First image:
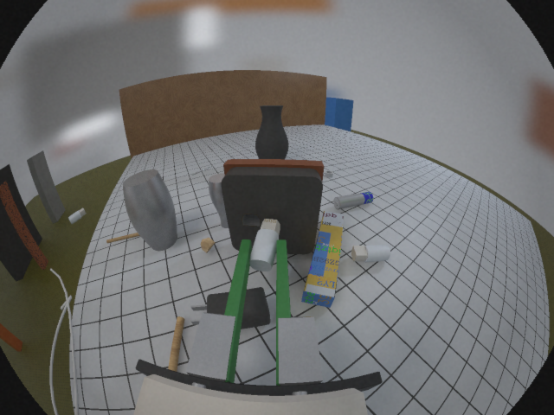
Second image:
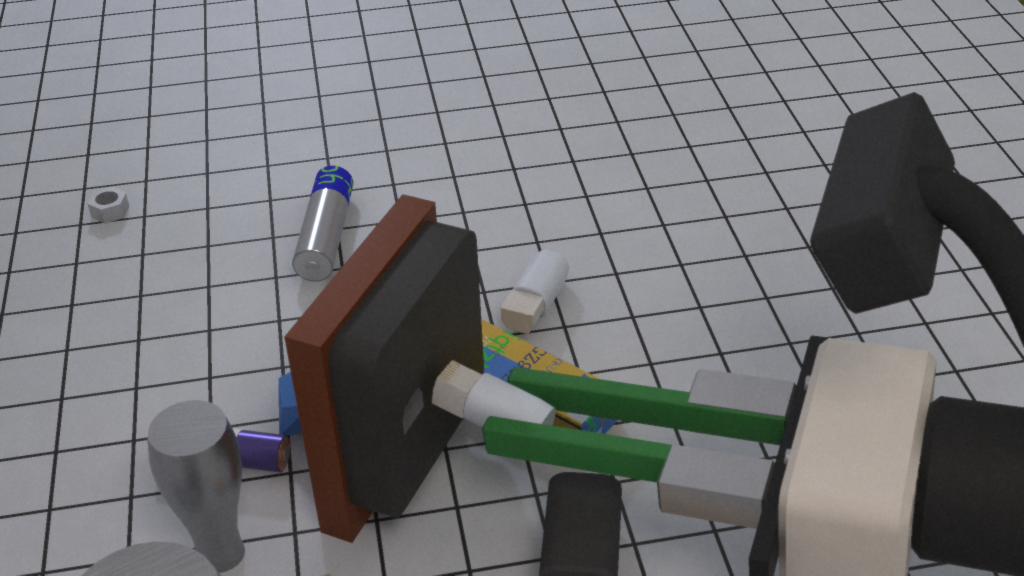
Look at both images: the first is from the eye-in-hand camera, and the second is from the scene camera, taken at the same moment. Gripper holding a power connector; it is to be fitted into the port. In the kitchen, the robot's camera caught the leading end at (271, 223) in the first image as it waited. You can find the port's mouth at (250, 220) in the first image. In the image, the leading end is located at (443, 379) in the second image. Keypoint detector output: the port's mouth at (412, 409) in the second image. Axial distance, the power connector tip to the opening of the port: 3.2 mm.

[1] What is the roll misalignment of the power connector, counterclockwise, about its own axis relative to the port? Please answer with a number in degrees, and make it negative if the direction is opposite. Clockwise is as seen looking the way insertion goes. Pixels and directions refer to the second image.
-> 0
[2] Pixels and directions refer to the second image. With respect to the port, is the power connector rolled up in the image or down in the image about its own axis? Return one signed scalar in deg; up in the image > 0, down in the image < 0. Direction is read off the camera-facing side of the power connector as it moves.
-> 0
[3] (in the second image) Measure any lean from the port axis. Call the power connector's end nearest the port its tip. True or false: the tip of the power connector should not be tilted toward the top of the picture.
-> True
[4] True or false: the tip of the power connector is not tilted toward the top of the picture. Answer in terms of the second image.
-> False
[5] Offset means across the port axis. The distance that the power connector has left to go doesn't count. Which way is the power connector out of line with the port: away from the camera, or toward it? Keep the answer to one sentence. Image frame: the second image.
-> It is out of line away from the camera.
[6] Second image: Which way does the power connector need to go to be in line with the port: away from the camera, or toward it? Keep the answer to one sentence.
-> It needs to go toward the camera.
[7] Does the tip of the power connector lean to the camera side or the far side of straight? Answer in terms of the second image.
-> It leans to the camera side, by 3°.
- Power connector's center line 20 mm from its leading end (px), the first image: (266, 242)
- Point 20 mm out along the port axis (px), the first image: (246, 235)
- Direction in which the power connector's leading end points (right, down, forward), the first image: [0.16, -0.65, 0.74]
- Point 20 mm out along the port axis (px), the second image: (465, 424)
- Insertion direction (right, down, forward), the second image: [-0.92, -0.24, 0.32]
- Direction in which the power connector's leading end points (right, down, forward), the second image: [-0.87, -0.40, 0.29]
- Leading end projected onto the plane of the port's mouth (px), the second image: (435, 377)
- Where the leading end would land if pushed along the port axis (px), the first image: (271, 221)
